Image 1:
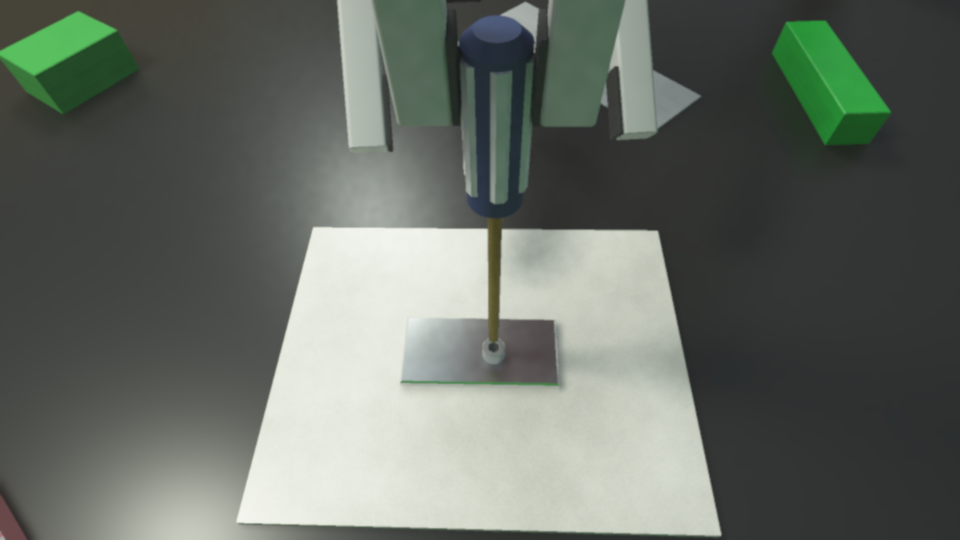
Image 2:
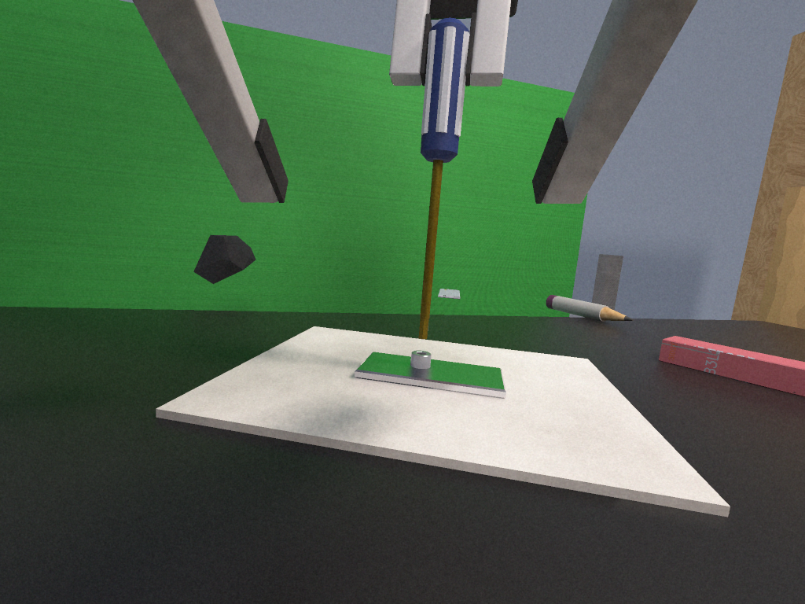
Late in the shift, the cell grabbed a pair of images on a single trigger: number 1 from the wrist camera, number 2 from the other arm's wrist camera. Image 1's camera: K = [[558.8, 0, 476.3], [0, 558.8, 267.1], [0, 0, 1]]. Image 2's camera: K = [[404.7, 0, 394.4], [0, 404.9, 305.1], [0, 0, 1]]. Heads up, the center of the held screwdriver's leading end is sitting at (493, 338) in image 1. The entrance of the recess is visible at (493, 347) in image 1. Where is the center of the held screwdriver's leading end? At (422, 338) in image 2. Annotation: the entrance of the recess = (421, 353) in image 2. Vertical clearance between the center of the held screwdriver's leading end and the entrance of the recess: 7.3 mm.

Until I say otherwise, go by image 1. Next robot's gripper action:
It's lined up and straight, so guide it straight in.
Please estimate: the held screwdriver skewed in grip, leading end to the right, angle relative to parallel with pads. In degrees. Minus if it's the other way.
0
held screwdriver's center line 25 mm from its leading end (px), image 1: (493, 306)
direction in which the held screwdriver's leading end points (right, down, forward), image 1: [0.02, 0.59, 0.81]
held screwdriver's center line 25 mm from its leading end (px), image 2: (427, 287)
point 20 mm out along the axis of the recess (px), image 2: (424, 312)
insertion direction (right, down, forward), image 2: [-0.07, 0.98, 0.17]
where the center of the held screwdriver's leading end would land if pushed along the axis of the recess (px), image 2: (421, 353)
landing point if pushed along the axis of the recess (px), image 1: (493, 346)
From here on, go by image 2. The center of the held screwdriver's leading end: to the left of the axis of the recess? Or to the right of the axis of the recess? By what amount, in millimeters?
0.1 mm right
